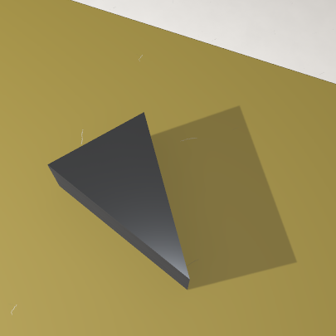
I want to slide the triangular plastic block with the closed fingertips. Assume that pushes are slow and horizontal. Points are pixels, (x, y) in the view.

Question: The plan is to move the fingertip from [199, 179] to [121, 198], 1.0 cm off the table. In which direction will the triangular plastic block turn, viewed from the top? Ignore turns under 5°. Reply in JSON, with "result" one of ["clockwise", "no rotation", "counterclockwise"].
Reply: {"result": "no rotation"}
